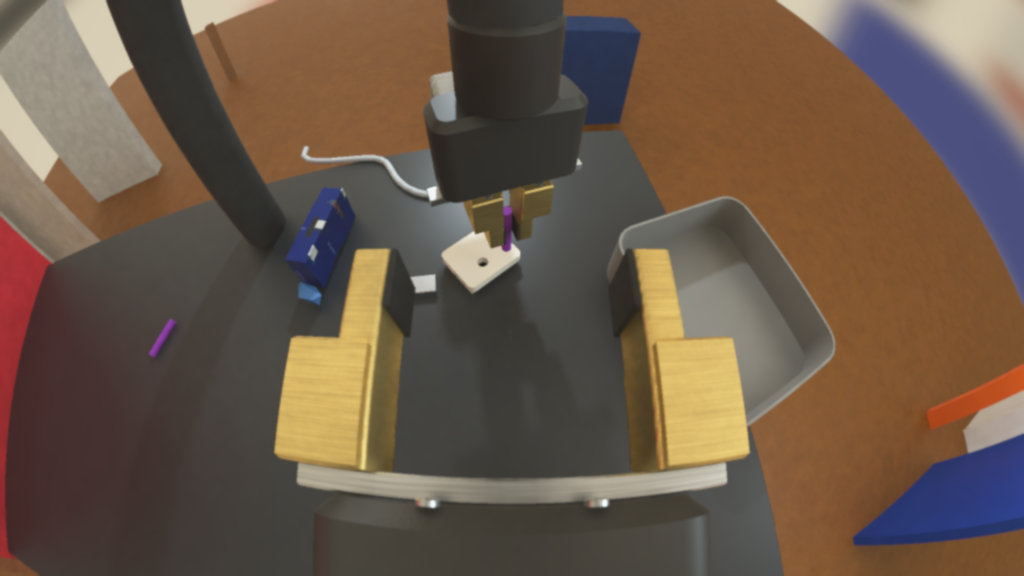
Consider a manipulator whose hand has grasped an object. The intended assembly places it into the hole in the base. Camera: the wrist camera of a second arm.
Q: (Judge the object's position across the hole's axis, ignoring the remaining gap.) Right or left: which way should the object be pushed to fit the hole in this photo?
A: It should be pushed to the left.
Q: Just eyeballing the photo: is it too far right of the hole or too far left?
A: It's too far right.
